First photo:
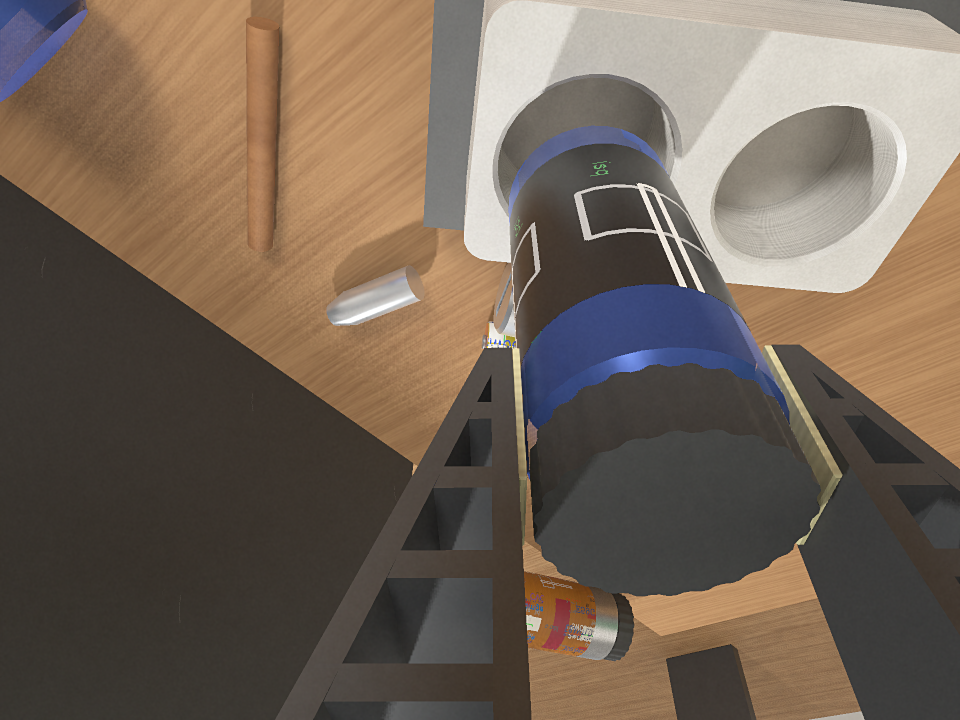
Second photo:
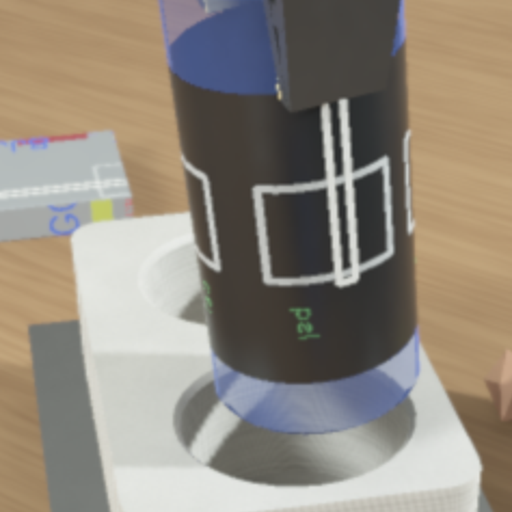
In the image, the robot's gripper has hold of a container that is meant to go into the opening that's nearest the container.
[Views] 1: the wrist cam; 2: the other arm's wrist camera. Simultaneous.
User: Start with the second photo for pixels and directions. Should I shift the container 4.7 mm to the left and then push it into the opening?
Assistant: Not yet. Swing the container's rear end 5° to the right, pivoting on its leading end. Then make that move, and slide it straight in.
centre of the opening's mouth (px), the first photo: (585, 170)
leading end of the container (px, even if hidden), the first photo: (586, 201)
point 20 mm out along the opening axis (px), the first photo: (595, 212)
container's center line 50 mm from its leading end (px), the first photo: (617, 317)
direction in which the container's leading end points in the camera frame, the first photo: [0.01, -0.65, 0.76]
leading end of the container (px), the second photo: (317, 380)
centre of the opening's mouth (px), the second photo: (294, 414)
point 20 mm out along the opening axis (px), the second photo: (293, 328)
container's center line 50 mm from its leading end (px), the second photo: (295, 146)
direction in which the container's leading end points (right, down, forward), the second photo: [0.11, 0.76, 0.64]
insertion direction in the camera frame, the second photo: [0.03, 0.78, 0.63]
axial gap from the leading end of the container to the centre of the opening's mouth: 7.2 mm
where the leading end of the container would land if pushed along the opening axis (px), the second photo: (317, 410)
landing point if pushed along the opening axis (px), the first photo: (583, 187)
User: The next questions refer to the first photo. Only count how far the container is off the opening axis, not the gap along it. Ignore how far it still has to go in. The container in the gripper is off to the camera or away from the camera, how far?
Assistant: Away from the camera, 4.7 mm.
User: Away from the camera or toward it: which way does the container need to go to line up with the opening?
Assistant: toward
